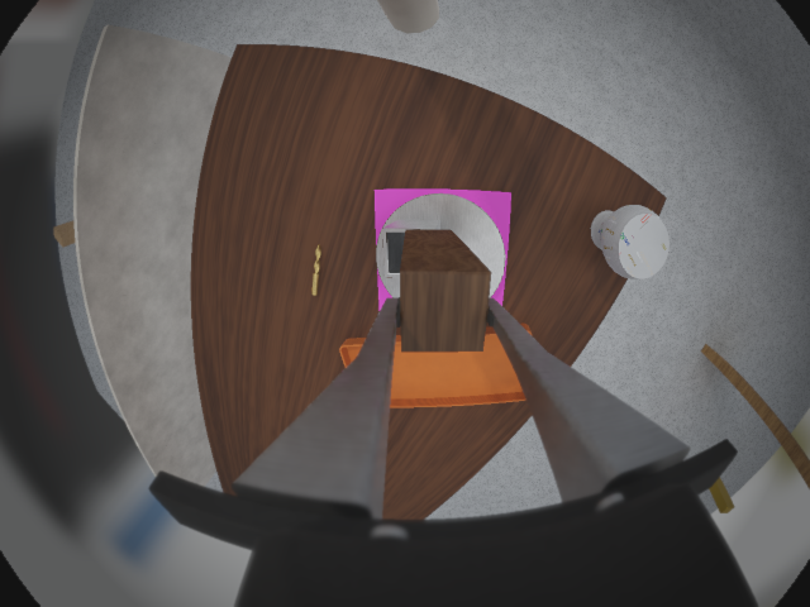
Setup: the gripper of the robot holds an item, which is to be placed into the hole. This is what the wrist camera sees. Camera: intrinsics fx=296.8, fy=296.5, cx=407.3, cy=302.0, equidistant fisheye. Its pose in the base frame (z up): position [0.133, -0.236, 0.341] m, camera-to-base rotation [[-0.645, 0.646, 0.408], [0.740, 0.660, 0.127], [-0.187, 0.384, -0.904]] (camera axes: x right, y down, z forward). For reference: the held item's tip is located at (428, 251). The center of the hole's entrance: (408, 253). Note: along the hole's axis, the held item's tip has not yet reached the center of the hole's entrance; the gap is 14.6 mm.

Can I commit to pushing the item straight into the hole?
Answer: Not yet. Tilt the item's back end 10° to the left, pivoting on its tip. Shift the item 1.97 cm to the left and 0.64 cm toward the bottom of the picture. Then guide it straight in.

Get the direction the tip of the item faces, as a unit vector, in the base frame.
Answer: [0.13, -0.12, -0.98]

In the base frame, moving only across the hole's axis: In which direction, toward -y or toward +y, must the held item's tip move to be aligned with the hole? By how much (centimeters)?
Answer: 1.06 cm -y

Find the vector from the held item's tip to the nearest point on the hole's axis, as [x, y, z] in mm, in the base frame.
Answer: [17.8, -10.6, 0.0]
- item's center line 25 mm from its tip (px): (430, 258)
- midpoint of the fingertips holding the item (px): (440, 301)
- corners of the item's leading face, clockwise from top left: (406, 230), (450, 230), (448, 272), (407, 272)
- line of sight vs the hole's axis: 17°
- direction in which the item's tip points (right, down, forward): [0.01, -0.37, 0.93]
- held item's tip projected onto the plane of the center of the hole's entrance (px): (430, 247)
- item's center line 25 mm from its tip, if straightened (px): (424, 259)
